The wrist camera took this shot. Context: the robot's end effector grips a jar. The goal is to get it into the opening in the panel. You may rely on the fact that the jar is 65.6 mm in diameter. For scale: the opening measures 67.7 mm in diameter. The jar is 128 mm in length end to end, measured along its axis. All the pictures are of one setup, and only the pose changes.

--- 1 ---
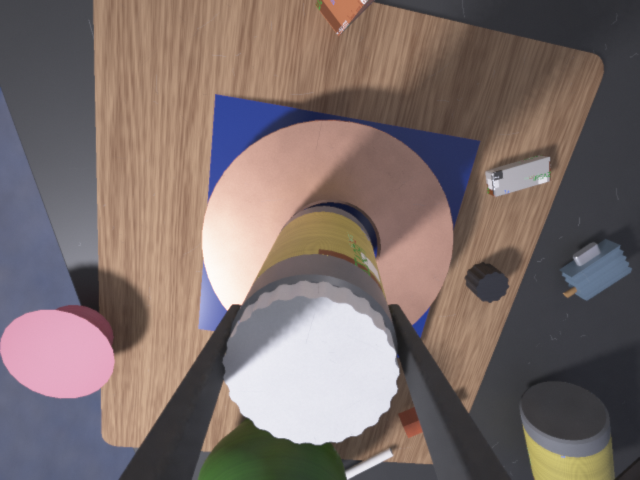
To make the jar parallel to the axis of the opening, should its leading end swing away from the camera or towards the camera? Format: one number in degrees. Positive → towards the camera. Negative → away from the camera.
1
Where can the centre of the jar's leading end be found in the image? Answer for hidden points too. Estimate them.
[323, 252]
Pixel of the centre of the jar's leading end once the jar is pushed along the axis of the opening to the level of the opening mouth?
[323, 248]
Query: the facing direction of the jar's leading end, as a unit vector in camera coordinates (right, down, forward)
[0.06, -0.31, 0.95]

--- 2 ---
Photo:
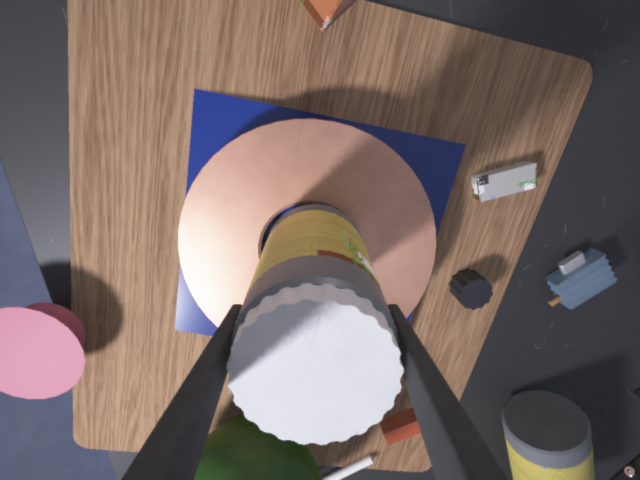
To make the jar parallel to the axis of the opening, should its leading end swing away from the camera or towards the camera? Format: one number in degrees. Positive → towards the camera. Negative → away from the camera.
0
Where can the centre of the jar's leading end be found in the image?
[314, 250]
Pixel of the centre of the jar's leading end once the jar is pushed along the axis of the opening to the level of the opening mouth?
[314, 249]
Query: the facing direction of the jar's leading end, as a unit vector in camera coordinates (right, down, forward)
[0.00, -0.33, 0.94]

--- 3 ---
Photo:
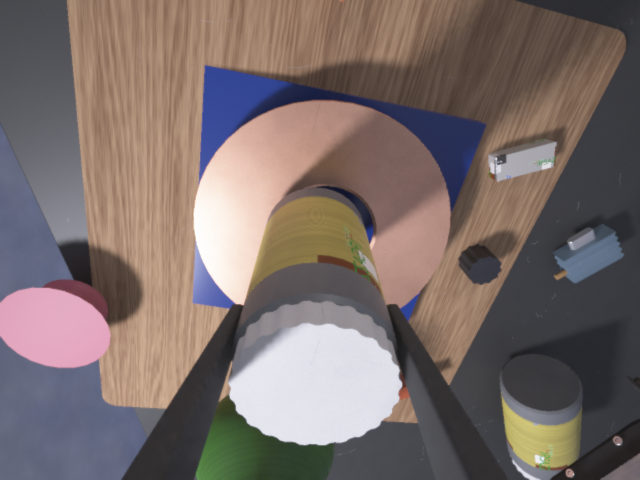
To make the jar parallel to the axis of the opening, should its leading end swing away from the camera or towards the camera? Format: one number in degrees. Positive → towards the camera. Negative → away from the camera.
0
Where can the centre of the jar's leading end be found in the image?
[314, 233]
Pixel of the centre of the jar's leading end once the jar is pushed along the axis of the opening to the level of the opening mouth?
[314, 228]
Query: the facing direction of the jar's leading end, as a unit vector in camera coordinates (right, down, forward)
[0.00, -0.46, 0.89]

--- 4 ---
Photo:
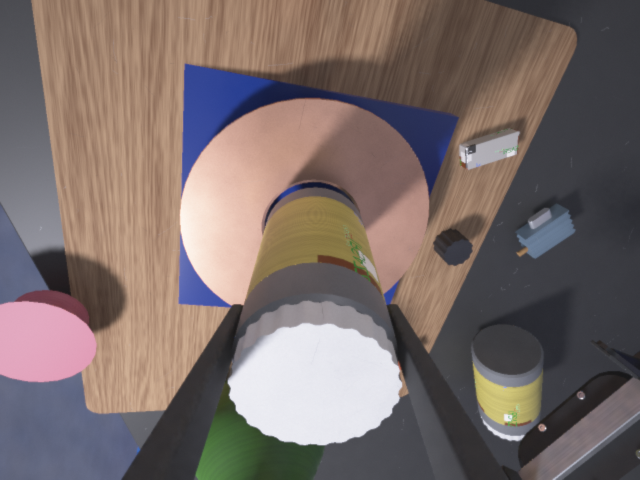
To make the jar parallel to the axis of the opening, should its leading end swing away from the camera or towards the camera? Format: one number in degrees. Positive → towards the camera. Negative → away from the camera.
4
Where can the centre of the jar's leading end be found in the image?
[314, 233]
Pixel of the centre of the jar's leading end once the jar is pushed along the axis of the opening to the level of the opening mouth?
[312, 222]
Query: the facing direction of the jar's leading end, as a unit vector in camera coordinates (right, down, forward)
[0.00, -0.46, 0.89]

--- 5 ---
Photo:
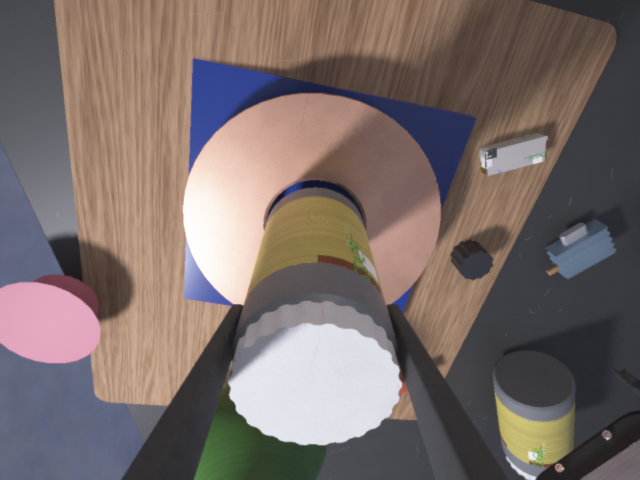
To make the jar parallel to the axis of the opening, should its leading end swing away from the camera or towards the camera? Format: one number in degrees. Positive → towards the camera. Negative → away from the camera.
0
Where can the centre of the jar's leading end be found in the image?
[314, 233]
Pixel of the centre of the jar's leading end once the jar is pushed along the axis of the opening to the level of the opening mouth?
[314, 227]
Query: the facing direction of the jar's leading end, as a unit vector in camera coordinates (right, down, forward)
[0.00, -0.46, 0.89]

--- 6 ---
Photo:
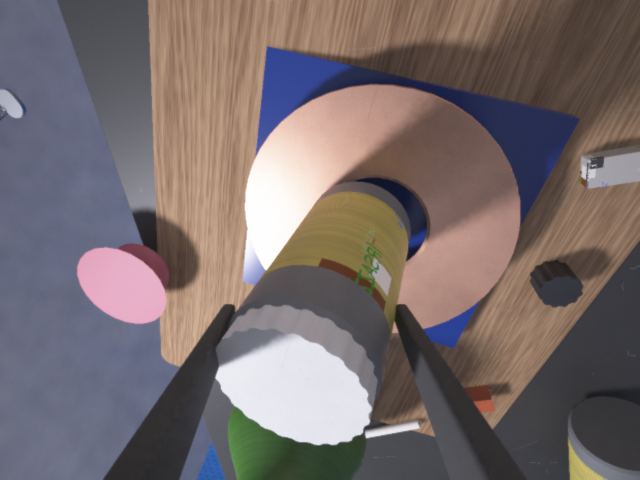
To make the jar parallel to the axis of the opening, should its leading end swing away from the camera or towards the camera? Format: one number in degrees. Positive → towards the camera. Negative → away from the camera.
-3
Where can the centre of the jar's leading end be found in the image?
[359, 227]
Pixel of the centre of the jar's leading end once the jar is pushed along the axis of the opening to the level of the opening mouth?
[360, 225]
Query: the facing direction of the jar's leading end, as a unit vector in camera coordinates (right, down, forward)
[0.30, -0.50, 0.81]

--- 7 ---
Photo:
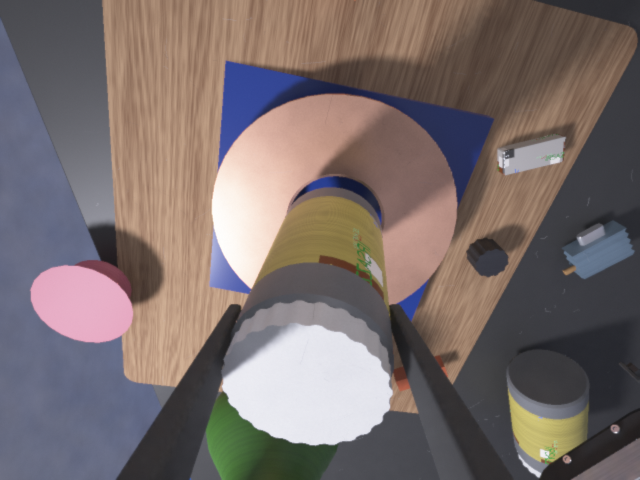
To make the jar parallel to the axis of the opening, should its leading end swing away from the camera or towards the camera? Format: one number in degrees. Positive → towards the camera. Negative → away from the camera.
0
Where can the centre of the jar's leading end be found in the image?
[331, 233]
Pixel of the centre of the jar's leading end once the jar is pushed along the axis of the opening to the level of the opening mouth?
[332, 218]
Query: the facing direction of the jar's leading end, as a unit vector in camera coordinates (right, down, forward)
[0.12, -0.46, 0.88]

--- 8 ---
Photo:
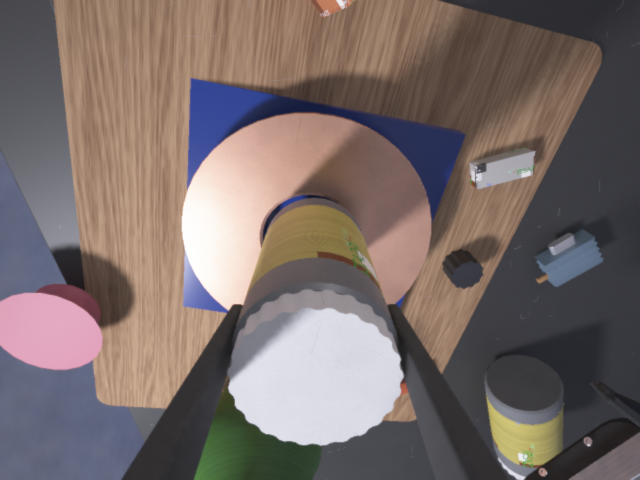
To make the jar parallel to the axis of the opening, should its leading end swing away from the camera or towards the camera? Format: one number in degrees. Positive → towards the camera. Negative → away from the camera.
6
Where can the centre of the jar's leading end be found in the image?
[314, 244]
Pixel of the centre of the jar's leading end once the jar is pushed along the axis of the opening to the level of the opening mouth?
[314, 235]
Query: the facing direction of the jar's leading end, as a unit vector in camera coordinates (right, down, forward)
[-0.01, -0.38, 0.93]
